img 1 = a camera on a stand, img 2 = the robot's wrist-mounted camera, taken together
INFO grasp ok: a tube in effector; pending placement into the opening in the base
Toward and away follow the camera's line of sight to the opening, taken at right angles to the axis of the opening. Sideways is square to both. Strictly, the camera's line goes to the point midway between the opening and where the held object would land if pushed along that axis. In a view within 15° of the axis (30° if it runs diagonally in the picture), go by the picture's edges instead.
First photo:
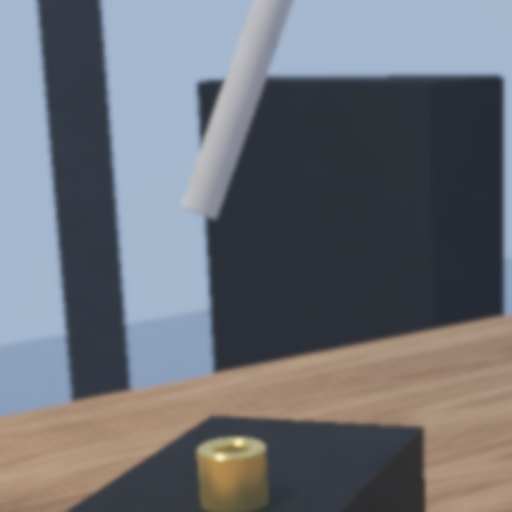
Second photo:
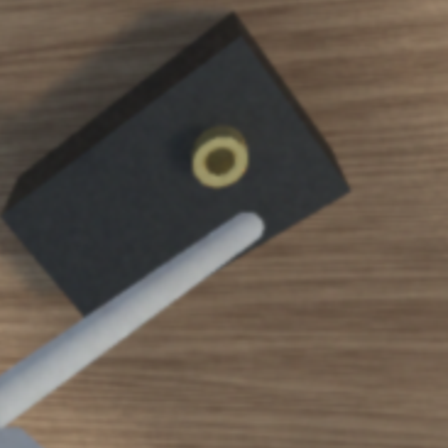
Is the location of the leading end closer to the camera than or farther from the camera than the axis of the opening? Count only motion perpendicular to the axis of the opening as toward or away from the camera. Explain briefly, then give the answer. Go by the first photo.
The first photo: leading end at [198, 213], opening at [231, 446]
The second photo: leading end at [246, 227], opening at [220, 163]
Let g be the gap along the axis, d the offset away from the first photo's camera, and s the offset to the right in the first photo
s ≈ -3.7 mm
In the first photo it looks 43.7 mm out along the axis: 0.96 g + 0.28 d = 43.7
In the second photo it looks 3.9 mm across the axis (right is positive): -0.65 d - 0.76 s = 3.9
Solving: g = 46.0 mm, d = -1.7 mm
=> Closer

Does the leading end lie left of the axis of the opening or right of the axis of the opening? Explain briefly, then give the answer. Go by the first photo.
Leading end at [198, 213], opening at [231, 446]
Gap along the axis ≈ 46.1 mm
Pushed straight in, it lands at [212, 450]
Its miss has a component of 18.8 px left
Scale that way ≈ 5.13 px/mm
Offset = 18.8 / 5.13 = 3.7 mm
=> Left

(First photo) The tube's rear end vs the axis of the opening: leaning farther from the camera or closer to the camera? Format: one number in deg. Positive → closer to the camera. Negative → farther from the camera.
-9

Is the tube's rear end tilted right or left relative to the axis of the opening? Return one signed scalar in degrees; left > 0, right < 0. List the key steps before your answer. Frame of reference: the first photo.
Leading end at [198, 213]
30 mm back along its center line: [253, 58]
If it were straight, that would be at [188, 46]
The difference has a component of 64.7 px right
At about 5.49 px/mm, that's 64.7 / 5.49 = 11.8 mm
Its rear end leans asin(11.8 / 30) = 23° that way, so its leading end points left
=> -23
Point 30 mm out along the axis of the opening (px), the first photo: [222, 295]
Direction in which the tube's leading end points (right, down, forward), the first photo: [-0.34, 0.94, 0.10]
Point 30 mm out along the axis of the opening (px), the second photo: [224, 201]
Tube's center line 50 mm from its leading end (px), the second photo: [143, 300]
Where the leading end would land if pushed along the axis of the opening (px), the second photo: [236, 163]
